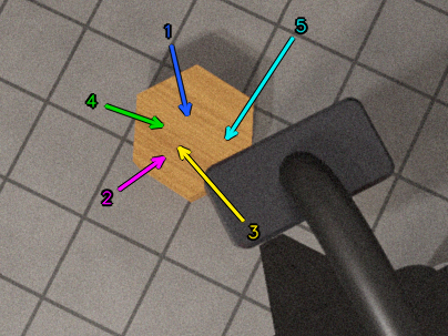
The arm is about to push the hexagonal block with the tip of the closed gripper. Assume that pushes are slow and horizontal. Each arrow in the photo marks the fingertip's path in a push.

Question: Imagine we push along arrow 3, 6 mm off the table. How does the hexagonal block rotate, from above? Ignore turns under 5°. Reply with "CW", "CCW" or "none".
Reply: CW
